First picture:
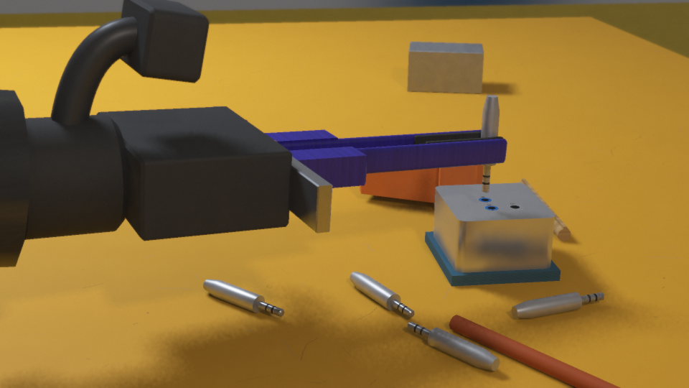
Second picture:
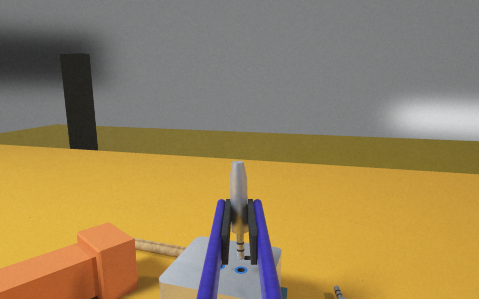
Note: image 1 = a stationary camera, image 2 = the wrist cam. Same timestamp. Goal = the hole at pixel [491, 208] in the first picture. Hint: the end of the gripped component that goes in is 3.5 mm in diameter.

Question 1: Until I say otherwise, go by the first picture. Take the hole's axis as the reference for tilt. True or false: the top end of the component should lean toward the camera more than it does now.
True
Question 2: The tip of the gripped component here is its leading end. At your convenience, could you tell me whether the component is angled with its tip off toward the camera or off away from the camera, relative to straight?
Toward
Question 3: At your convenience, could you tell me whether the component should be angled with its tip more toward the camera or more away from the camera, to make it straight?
Away
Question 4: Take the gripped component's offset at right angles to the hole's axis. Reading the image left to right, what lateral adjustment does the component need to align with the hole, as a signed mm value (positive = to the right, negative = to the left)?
+3.5 mm
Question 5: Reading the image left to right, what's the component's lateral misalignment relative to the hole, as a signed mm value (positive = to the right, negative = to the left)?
-3.5 mm
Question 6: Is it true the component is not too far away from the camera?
Yes
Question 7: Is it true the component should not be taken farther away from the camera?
No
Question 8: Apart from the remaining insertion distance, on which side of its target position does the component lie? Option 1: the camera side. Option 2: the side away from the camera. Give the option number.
1
